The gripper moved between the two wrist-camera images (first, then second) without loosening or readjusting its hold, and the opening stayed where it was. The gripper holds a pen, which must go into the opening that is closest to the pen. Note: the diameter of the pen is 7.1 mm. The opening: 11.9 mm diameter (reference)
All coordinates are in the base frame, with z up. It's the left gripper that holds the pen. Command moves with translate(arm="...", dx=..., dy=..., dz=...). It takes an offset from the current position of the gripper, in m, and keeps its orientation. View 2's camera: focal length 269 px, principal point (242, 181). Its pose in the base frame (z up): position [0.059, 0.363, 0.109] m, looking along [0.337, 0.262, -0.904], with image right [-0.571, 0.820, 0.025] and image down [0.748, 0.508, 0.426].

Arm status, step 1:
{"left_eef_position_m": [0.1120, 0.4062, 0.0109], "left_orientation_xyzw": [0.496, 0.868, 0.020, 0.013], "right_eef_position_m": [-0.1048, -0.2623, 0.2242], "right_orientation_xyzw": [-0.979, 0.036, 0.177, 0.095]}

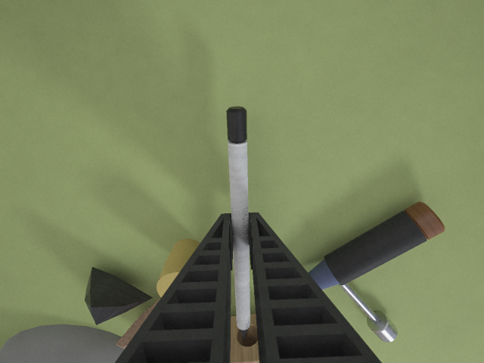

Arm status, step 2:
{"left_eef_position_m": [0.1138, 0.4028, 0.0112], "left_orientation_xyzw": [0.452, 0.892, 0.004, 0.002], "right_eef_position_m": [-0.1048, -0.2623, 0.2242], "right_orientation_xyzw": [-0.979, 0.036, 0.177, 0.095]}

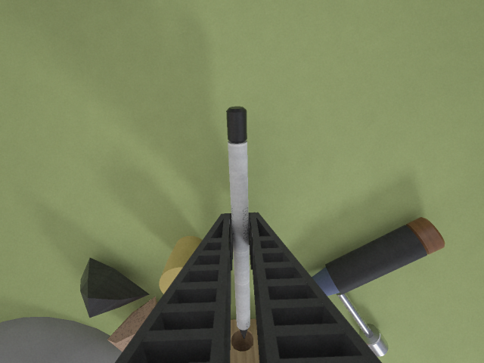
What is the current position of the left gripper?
[0.1138, 0.4028, 0.0112]
